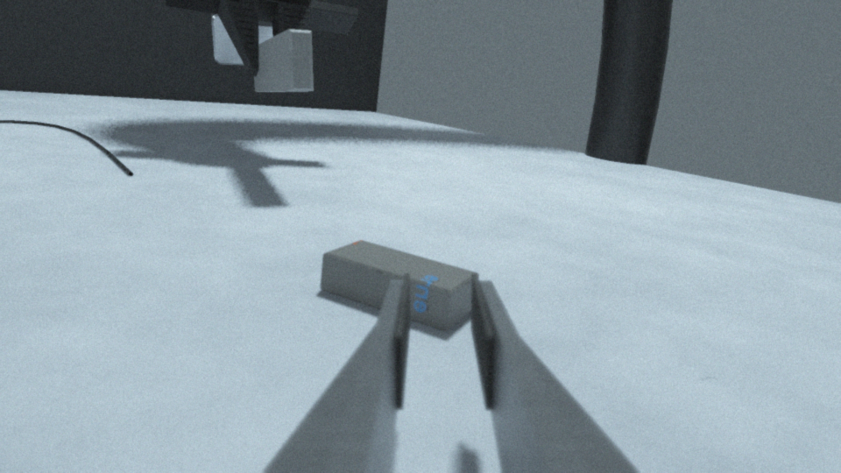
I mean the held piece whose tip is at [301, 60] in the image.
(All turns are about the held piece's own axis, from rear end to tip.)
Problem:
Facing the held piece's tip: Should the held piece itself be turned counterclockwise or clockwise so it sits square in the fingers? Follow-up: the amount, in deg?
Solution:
5° clockwise
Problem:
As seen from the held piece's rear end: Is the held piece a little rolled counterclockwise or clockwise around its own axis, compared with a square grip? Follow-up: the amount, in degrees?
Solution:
5° clockwise
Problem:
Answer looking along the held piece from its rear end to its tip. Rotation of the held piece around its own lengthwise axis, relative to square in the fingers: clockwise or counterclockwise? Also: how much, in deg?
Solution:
5° clockwise
